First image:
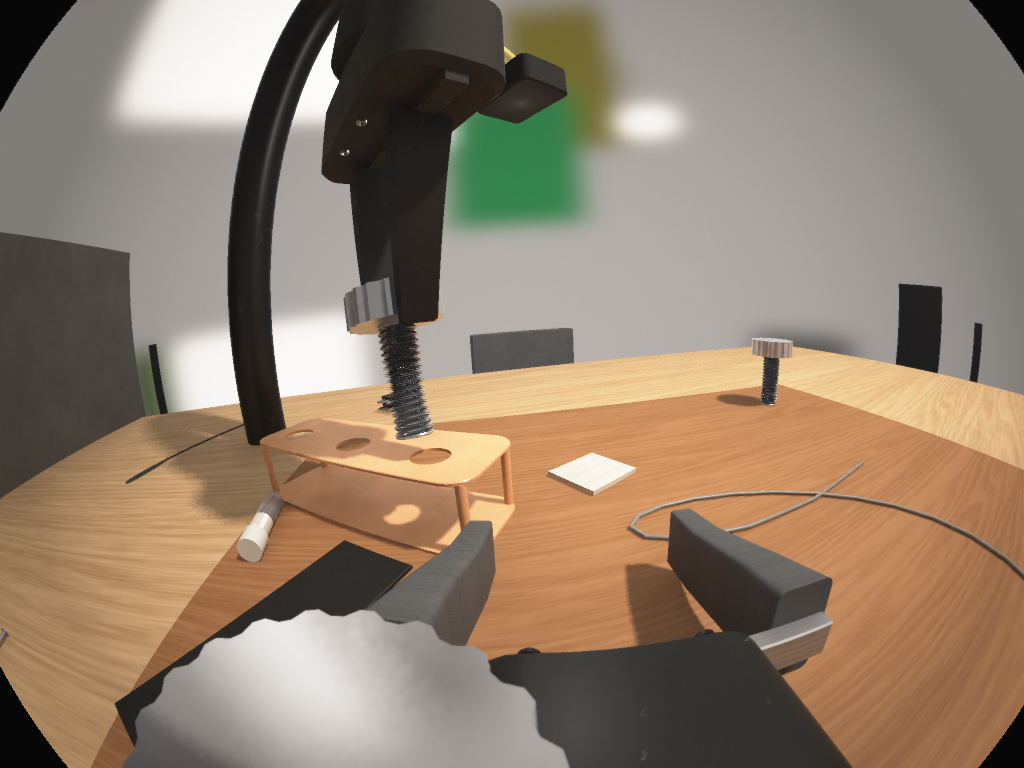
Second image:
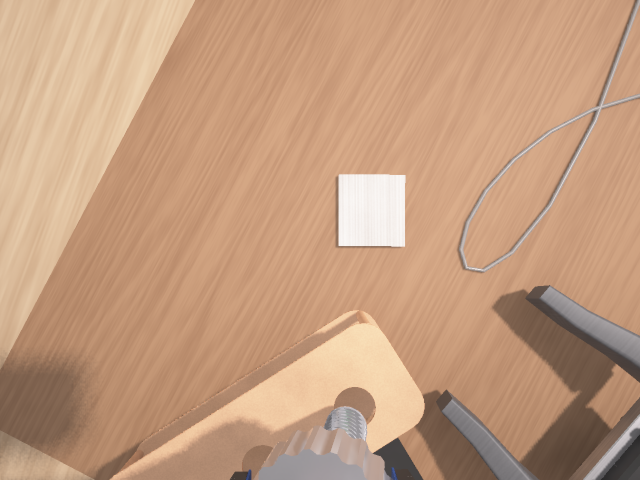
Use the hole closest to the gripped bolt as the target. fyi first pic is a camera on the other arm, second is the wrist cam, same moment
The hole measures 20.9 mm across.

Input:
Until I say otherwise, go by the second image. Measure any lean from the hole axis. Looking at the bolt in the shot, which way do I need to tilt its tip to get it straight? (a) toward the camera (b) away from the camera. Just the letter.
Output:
a

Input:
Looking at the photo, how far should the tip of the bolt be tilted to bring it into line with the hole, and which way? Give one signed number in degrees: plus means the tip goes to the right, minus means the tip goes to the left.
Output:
-11°

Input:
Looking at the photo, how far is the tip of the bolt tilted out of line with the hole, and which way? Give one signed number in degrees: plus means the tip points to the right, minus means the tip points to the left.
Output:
11°

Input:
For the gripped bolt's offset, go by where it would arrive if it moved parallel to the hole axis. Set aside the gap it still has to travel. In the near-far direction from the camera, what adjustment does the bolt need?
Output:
Move it nearer the camera.

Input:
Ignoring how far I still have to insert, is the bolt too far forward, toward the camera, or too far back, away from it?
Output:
It's too far back.

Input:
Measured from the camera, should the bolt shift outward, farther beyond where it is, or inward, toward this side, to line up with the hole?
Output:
Inward

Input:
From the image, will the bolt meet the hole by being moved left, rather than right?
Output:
No
